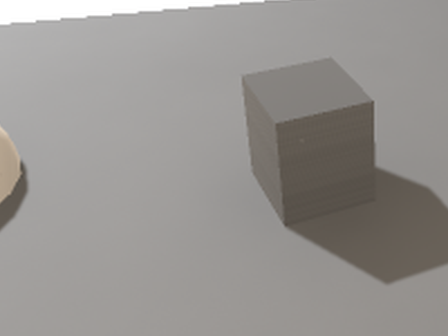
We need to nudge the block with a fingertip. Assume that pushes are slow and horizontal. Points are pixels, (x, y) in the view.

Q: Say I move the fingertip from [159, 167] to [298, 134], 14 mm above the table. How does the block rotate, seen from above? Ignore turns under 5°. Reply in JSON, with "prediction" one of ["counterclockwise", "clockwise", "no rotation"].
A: {"prediction": "clockwise"}
